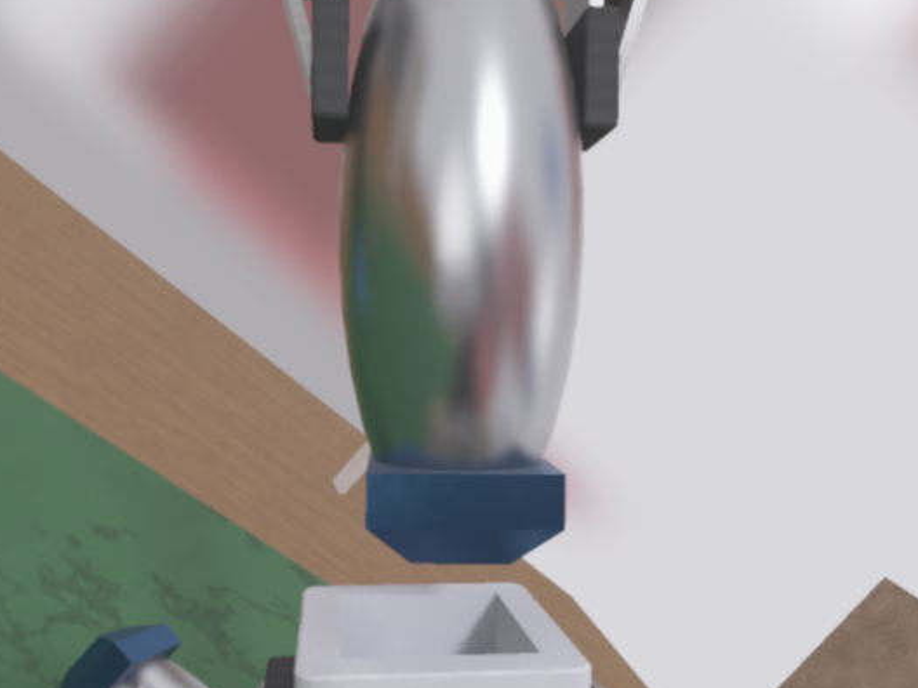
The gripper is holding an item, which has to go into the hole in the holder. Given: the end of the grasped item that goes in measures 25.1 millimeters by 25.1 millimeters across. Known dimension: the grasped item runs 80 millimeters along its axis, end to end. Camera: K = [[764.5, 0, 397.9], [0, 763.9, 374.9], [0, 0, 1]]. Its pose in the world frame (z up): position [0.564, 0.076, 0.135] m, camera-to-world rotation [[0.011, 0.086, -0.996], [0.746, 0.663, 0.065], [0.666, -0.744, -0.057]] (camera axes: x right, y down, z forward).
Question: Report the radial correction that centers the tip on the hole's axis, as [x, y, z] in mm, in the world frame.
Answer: [0.3, -3.0, -2.6]
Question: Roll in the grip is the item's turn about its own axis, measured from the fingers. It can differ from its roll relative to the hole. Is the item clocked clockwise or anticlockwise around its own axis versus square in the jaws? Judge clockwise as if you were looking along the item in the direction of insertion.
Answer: Clockwise
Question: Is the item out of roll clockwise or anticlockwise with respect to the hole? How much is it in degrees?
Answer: Clockwise, 5°
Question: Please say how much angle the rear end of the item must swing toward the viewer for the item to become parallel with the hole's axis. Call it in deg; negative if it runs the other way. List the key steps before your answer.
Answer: Tip at (456, 550)
50 mm back along its center line: (460, 195)
If it were straight, that would be at (460, 197)
The difference has a component of 1.6 px toward the viewer
At about 1.54 px/mm, that's 1.6 / 1.54 = 1.0 mm
Its rear end leans asin(1.0 / 50) = 1° that way, so its tip points away from the viewer
So: -1
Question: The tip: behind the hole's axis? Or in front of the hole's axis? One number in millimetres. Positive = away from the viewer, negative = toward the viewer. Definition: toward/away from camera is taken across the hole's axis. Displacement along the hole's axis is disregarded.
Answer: 0.6
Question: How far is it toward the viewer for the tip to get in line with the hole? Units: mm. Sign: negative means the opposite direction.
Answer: 0.6
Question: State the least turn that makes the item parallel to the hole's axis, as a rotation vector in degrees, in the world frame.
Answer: [0, -1, -1]
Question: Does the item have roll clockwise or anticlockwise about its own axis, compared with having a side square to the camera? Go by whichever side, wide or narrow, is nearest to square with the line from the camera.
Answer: Anticlockwise
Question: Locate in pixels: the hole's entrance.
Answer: (428, 621)
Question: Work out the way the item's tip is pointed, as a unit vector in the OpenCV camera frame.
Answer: [-0.01, 1.00, 0.04]
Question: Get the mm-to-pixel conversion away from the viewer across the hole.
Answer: 2.4
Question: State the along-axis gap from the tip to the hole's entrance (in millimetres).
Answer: 10.0 mm
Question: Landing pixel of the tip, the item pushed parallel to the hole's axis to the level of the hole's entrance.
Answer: (455, 620)
